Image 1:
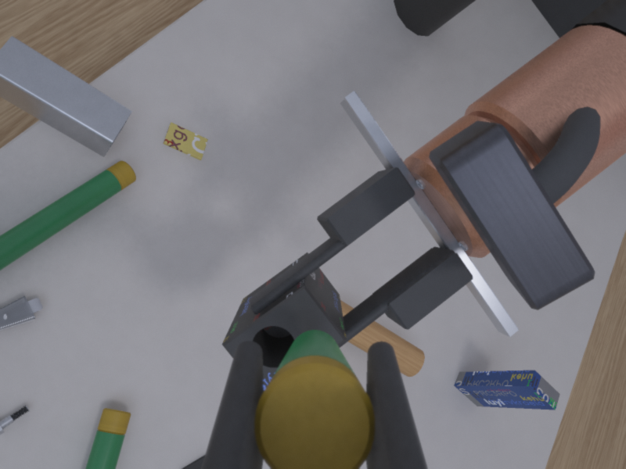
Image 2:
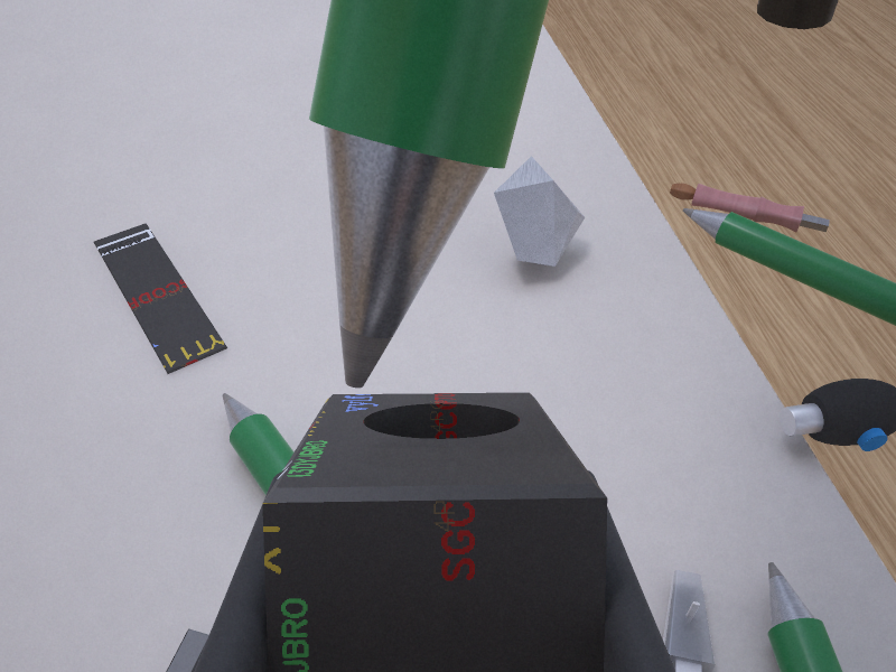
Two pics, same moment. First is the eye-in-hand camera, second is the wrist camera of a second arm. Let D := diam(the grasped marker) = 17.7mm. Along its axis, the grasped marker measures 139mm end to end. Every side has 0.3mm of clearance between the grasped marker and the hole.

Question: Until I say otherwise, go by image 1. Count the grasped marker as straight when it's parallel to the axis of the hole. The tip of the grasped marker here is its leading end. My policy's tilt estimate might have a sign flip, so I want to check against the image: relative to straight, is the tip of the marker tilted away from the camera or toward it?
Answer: The tip is tilted away from the camera.
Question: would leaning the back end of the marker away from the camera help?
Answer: yes
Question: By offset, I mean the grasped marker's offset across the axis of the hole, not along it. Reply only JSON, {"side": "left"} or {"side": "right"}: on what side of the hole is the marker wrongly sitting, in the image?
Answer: {"side": "right"}
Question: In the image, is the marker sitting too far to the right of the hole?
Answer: Yes
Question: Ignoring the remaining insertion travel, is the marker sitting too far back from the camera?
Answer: No.
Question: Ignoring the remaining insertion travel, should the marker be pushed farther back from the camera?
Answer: Yes.
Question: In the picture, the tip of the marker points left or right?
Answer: right
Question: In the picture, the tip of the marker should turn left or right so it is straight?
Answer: left
